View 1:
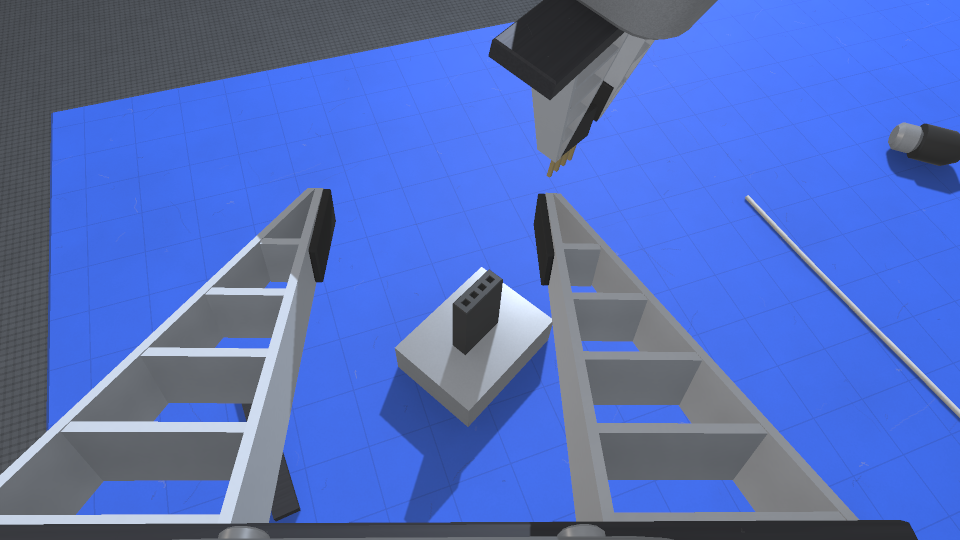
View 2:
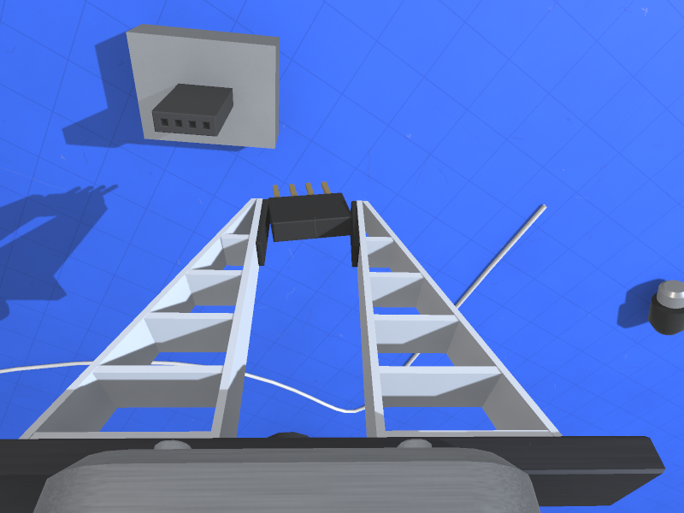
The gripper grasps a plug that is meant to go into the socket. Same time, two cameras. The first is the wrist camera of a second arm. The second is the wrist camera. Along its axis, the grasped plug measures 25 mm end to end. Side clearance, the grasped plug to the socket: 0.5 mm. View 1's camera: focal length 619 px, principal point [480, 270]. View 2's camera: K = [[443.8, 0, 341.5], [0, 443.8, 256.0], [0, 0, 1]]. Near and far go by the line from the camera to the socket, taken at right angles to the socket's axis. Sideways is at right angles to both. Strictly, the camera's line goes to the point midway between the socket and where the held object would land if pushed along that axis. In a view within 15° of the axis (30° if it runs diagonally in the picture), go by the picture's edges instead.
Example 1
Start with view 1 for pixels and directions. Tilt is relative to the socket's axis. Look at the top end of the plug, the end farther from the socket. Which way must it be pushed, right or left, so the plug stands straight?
Left

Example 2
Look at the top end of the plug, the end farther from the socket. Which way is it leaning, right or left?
Right

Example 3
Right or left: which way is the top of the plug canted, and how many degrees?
Right, 6 degrees

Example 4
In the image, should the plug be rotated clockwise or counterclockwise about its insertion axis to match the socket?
clockwise

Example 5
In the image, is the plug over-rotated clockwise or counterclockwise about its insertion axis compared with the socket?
counterclockwise

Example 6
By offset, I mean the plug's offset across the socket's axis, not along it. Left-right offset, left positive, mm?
-26 mm

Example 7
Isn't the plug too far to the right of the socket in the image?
Yes

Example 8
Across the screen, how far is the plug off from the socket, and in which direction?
26 mm to the right

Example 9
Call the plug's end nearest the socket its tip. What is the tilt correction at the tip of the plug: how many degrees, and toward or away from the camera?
9° away from the camera

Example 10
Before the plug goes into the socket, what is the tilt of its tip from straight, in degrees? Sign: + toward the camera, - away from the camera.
+9°

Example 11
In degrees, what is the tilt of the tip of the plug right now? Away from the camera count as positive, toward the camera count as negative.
-9°

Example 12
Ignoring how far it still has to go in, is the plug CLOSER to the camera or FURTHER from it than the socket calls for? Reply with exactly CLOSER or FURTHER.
FURTHER

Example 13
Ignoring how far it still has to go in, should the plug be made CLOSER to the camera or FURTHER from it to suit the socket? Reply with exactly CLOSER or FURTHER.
CLOSER

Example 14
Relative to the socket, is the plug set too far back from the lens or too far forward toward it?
Too far back from the lens, 37 mm.
